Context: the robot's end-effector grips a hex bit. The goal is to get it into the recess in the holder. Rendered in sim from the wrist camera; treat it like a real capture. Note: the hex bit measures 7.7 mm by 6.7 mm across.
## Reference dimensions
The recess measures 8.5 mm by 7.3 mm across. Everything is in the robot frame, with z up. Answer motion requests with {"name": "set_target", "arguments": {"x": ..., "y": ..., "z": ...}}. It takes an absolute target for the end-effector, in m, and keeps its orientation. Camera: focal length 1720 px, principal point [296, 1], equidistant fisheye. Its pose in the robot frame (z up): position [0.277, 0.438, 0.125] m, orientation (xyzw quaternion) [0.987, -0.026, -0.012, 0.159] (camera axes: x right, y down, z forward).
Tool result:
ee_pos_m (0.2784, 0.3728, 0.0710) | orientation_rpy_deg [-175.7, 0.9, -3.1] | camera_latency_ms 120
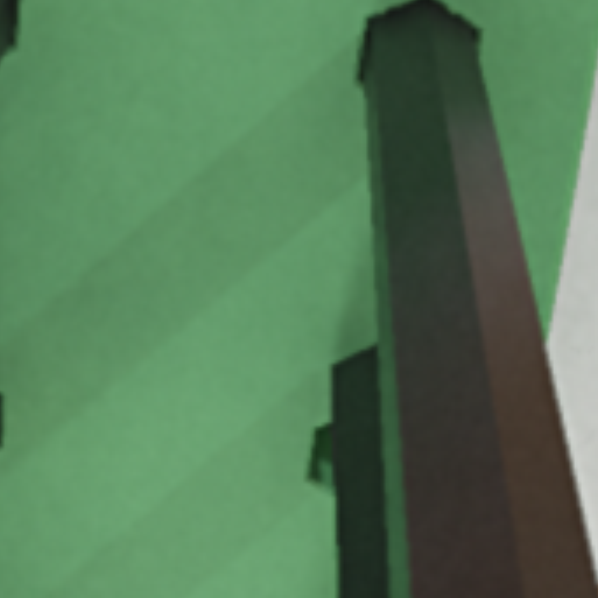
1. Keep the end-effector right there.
{"name": "set_target", "arguments": {"x": 0.2784, "y": 0.3728, "z": 0.0710}}
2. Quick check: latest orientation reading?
[-175.7, 0.9, -3.1]
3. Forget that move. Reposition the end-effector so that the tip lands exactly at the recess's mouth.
{"name": "set_target", "arguments": {"x": 0.2770, "y": 0.3662, "z": 0.0706}}
